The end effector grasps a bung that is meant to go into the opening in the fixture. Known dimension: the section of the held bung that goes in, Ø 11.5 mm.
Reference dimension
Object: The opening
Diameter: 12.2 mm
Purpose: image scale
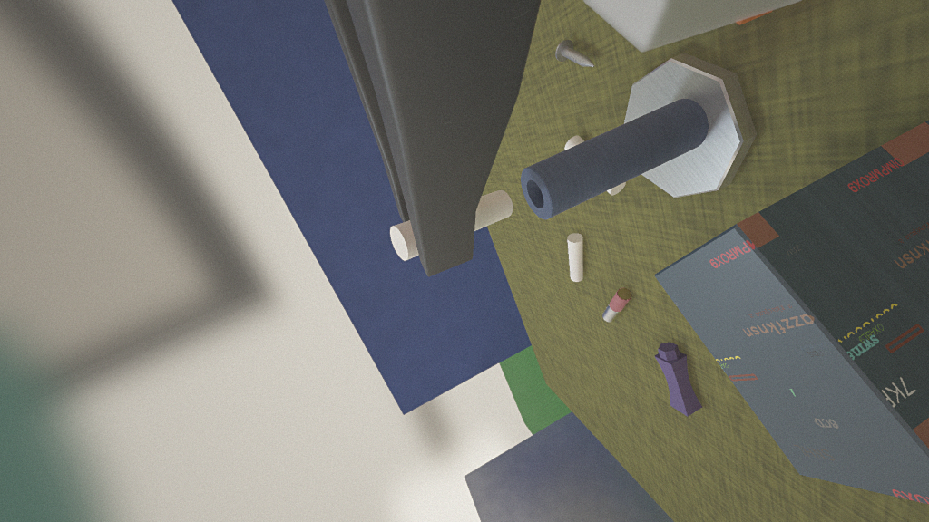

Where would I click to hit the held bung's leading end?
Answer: (503, 203)

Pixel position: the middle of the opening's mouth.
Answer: (535, 194)

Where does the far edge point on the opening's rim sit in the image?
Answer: (529, 196)

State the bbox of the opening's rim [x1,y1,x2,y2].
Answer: [526, 179, 543, 208]

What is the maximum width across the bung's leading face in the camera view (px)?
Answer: 28 px

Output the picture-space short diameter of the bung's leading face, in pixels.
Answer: 17 px

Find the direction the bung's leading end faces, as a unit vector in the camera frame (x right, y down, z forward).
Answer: [0.81, -0.36, 0.47]

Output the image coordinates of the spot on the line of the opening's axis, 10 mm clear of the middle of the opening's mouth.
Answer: (513, 204)

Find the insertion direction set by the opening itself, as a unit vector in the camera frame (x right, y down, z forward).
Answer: [0.89, -0.43, 0.17]

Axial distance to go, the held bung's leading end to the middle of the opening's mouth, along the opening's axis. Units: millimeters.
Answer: 13.5 mm

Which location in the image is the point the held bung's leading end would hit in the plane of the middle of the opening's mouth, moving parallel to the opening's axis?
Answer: (532, 190)

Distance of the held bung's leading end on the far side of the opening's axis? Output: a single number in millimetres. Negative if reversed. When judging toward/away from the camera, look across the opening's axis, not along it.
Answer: 0.3

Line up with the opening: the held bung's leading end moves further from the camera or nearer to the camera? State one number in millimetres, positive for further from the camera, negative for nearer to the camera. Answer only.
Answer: -0.3

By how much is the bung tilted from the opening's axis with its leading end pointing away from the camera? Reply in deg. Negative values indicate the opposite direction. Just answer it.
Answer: 17.8

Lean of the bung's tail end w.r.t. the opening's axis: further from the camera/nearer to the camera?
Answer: Nearer

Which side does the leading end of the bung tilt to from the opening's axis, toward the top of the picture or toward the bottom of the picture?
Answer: Down
